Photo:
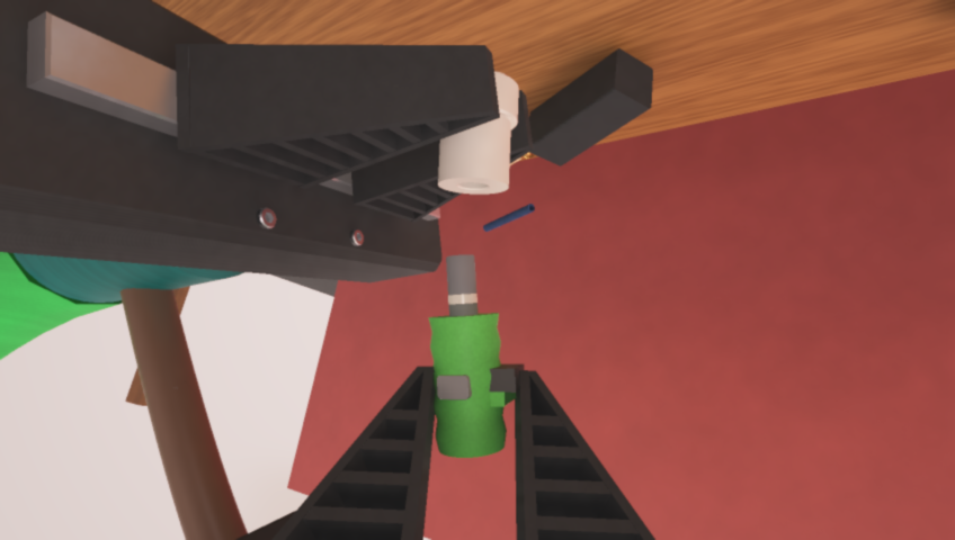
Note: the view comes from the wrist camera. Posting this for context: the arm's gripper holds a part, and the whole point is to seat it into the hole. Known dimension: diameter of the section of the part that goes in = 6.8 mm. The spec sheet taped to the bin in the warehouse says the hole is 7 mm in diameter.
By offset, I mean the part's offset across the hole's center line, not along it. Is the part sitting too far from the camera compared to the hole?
Yes

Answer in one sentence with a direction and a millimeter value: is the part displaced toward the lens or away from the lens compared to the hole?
It is displaced 4.1 mm away from the lens.

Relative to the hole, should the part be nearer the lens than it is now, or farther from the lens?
Nearer

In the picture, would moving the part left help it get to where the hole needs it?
No

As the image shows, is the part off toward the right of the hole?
No

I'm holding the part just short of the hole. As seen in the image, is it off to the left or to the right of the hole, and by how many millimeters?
To the left, 2.4 mm

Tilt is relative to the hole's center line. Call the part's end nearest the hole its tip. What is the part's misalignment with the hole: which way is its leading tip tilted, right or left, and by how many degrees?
Left, 6 degrees

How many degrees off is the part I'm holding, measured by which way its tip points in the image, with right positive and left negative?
-6°

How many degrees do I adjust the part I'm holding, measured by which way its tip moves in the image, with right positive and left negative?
6°
